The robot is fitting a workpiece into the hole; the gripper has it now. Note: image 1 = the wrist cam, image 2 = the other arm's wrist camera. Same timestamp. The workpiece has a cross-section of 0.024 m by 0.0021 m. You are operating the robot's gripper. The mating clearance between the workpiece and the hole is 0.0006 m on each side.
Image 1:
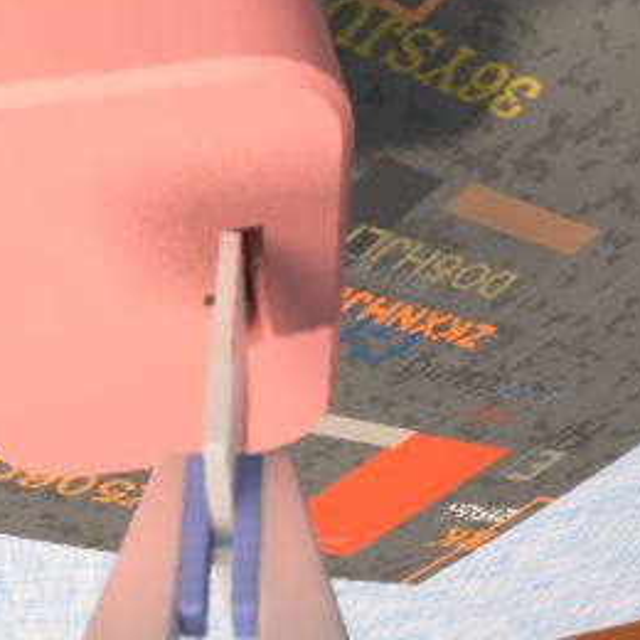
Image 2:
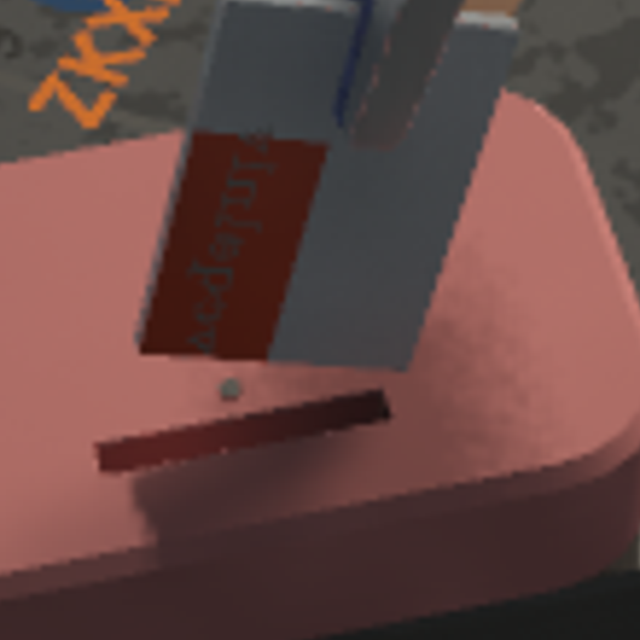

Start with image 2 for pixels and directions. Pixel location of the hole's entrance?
(242, 431)
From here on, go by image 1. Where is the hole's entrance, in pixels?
(251, 293)
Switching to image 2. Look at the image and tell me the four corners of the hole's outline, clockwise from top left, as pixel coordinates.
(94, 445), (381, 389), (390, 418), (101, 474)
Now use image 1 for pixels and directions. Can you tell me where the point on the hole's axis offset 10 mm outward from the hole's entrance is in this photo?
(266, 365)
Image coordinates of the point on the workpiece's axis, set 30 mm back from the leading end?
(224, 521)
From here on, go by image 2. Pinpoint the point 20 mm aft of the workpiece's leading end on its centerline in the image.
(333, 146)
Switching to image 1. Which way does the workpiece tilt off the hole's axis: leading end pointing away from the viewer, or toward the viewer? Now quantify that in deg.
Away, 19 degrees
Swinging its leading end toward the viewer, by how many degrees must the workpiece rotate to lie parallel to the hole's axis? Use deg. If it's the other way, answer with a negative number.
19
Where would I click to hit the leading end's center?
(235, 320)
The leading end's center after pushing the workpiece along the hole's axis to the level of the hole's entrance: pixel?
(227, 280)
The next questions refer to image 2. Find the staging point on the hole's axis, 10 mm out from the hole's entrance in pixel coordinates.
(238, 350)
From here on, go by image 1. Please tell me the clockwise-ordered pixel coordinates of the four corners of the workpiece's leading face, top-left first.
(220, 232), (240, 231), (249, 399), (231, 399)
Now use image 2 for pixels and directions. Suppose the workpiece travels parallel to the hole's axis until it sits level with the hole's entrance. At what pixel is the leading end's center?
(273, 401)
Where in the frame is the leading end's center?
(272, 357)
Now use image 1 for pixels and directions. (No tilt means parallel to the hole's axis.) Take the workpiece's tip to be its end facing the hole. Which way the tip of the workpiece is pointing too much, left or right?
It points too much to the right.
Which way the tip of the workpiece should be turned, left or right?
It should be turned to the left.
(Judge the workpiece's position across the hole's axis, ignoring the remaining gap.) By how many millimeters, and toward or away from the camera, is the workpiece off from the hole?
4 mm toward the camera.
